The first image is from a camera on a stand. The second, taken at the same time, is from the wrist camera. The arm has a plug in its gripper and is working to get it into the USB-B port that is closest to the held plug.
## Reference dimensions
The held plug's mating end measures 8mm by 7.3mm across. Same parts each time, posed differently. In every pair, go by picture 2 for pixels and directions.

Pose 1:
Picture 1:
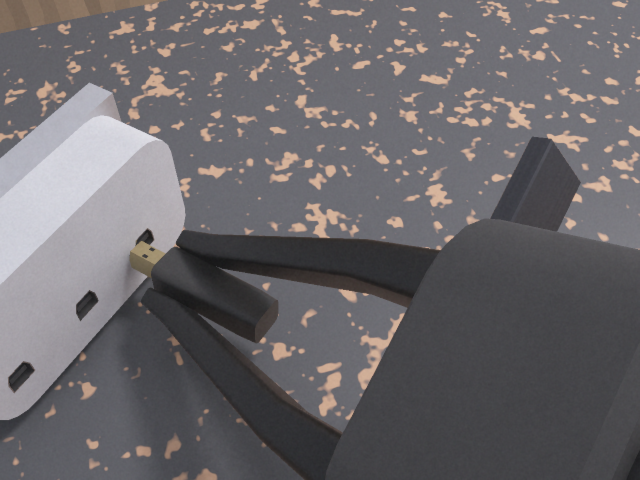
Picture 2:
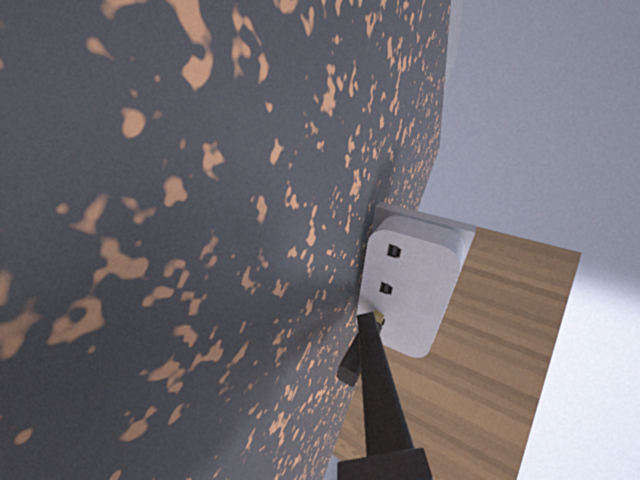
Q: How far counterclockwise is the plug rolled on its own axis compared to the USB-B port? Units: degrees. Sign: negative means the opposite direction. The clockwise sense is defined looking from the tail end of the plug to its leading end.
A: -5
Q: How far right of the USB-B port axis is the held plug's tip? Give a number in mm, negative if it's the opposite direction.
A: -2
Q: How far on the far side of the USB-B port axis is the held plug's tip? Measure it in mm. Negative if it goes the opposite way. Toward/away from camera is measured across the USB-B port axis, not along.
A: -4
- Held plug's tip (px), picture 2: (378, 315)

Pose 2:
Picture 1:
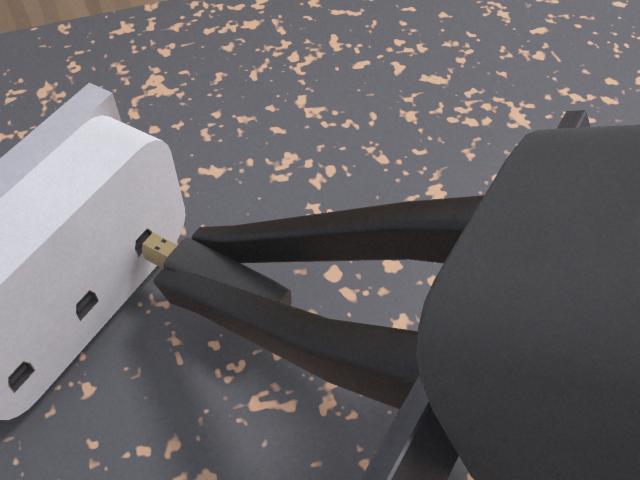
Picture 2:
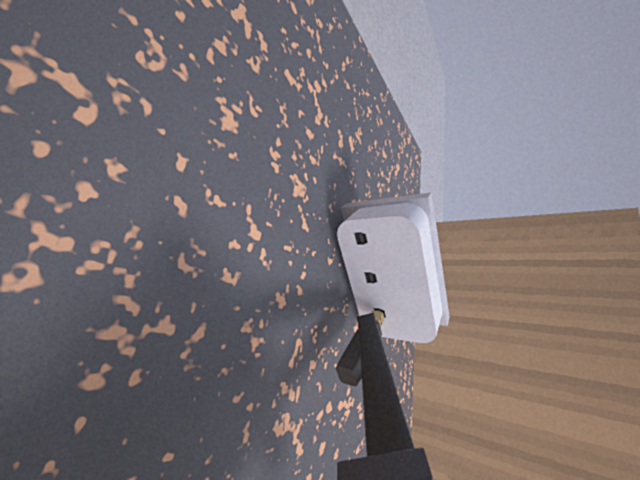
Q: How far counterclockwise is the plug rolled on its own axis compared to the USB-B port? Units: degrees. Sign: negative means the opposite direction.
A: 0
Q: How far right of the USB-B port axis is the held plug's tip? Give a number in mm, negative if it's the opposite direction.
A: 0
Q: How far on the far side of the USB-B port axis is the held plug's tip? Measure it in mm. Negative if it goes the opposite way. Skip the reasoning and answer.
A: 0
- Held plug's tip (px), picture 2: (378, 315)

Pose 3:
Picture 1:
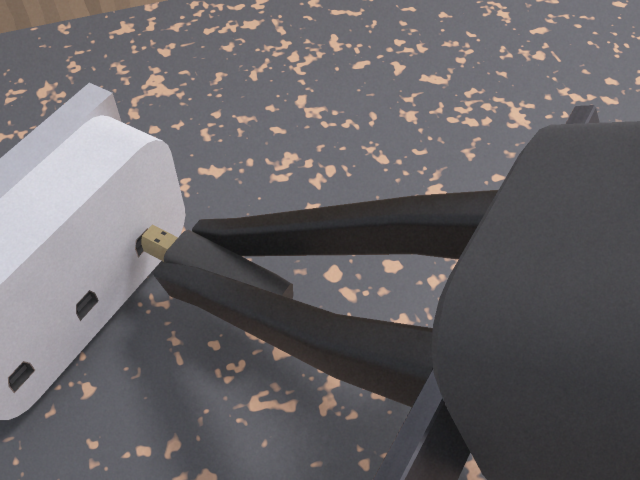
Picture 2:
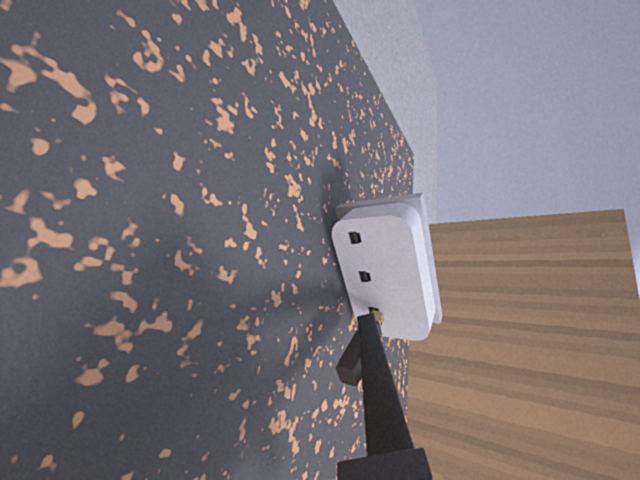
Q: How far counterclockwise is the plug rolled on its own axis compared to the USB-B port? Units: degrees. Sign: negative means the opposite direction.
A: 0
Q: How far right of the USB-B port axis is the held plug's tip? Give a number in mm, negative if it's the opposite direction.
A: 4
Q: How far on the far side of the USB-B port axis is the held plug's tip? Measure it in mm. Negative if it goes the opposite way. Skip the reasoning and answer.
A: -2
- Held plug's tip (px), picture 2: (378, 315)
